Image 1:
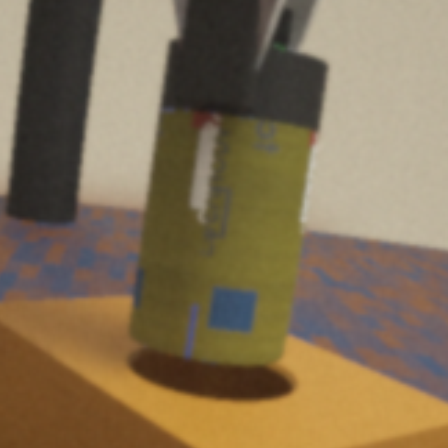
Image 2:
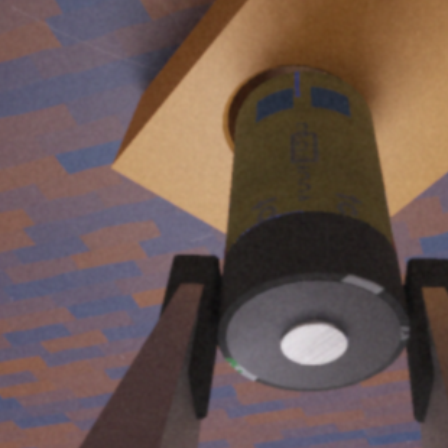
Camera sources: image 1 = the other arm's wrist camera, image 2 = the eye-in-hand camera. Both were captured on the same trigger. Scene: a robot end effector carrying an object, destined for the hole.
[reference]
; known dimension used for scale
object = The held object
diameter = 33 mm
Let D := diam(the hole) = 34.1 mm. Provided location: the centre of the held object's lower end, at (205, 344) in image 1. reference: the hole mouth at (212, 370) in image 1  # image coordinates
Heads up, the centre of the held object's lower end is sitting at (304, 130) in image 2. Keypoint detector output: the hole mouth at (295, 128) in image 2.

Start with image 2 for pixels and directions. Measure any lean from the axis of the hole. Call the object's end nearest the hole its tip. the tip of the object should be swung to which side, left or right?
right

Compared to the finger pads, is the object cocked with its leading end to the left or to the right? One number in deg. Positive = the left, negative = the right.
+3

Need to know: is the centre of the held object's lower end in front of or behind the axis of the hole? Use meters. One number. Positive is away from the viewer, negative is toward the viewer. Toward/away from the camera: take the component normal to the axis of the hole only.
-0.0029

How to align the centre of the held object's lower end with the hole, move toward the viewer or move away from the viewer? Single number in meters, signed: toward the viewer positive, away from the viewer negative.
-0.0029

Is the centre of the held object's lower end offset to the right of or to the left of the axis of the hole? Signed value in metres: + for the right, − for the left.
+0.0023

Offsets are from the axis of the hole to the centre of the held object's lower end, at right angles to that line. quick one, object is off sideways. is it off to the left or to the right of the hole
to the right
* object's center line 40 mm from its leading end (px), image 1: (234, 153)
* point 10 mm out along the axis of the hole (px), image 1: (219, 323)
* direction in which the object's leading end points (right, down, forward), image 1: [-0.14, 0.97, 0.21]
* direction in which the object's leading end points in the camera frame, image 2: [-0.05, -0.65, 0.76]
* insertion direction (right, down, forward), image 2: [0.02, -0.65, 0.76]
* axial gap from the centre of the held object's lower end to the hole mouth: 0.0044 m
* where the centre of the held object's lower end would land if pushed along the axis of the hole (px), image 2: (305, 120)
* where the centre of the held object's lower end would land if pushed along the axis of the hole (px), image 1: (202, 364)

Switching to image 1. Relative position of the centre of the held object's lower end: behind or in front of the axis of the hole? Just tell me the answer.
behind

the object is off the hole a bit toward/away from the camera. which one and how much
away, 2.9 mm
